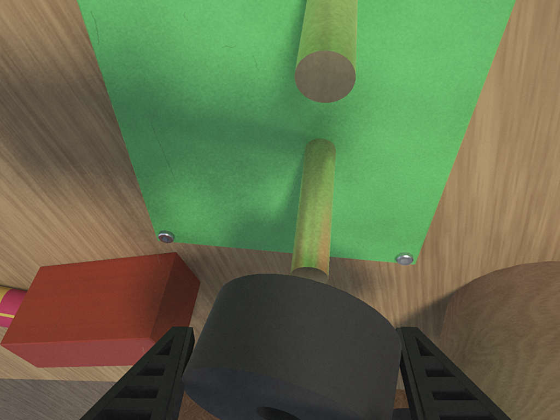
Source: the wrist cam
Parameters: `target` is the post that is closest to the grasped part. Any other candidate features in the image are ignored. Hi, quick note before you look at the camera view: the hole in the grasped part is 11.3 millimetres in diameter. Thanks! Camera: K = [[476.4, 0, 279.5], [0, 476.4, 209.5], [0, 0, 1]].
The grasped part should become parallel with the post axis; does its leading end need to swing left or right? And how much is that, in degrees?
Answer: 10° left

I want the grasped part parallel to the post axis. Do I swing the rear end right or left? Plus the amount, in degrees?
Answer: 10° right

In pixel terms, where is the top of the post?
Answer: (309, 277)

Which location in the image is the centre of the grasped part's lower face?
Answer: (305, 328)

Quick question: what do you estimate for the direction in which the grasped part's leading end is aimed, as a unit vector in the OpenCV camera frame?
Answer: [0.29, -0.74, 0.61]

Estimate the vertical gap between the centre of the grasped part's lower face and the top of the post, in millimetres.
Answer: 14.5

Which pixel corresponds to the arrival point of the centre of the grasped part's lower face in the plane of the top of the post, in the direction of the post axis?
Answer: (310, 277)
